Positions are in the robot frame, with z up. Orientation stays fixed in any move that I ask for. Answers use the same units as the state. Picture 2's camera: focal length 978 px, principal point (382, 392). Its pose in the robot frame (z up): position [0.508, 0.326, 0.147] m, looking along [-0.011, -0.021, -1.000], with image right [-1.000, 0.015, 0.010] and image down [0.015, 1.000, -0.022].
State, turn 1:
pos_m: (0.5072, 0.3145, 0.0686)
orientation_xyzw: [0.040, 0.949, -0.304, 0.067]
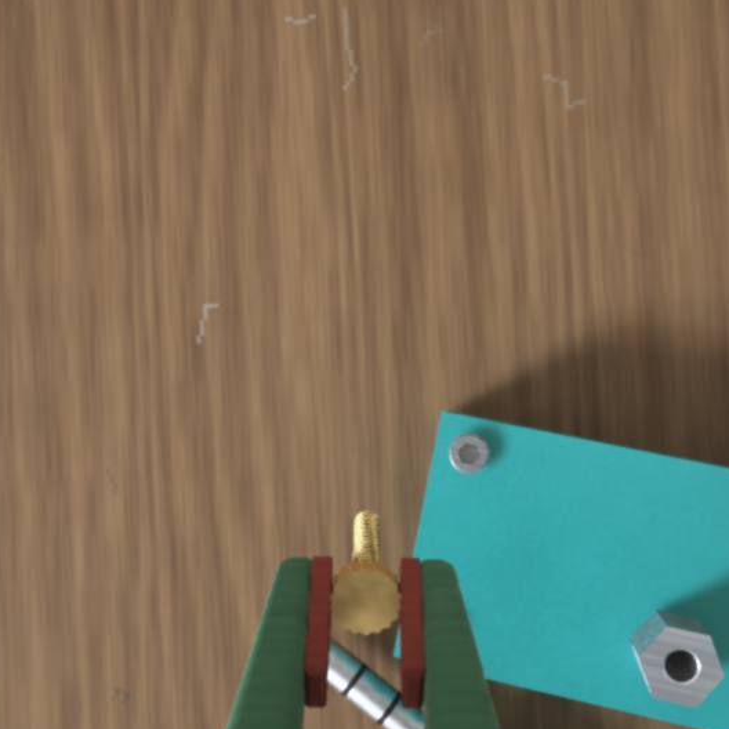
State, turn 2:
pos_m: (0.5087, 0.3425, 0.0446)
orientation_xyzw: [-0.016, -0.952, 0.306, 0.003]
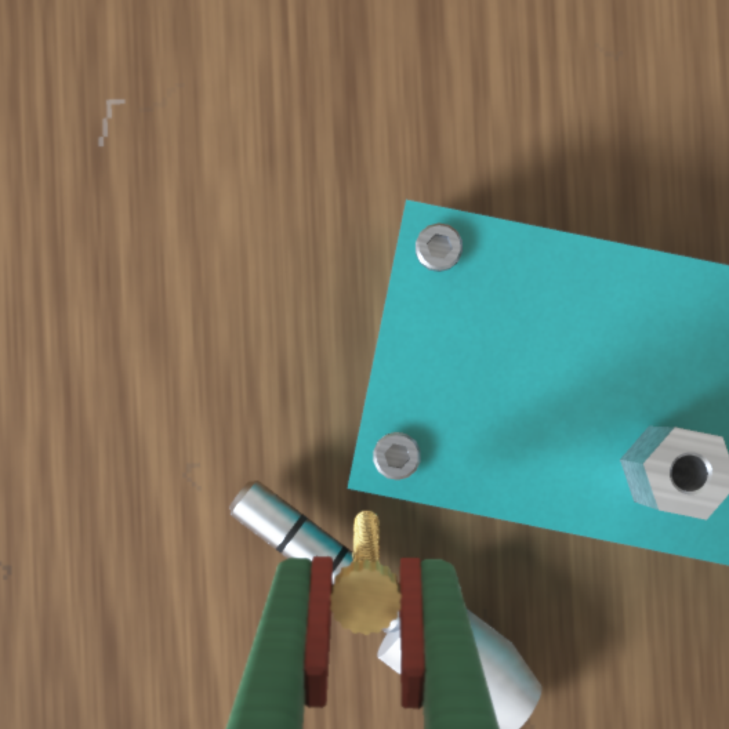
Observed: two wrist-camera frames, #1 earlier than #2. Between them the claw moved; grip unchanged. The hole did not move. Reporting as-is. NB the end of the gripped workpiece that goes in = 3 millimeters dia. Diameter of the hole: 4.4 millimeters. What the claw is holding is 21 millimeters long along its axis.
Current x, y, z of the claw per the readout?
(0.5087, 0.3425, 0.0446)
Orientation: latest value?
[-0.016, -0.952, 0.306, 0.003]
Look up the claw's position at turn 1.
(0.5072, 0.3145, 0.0686)
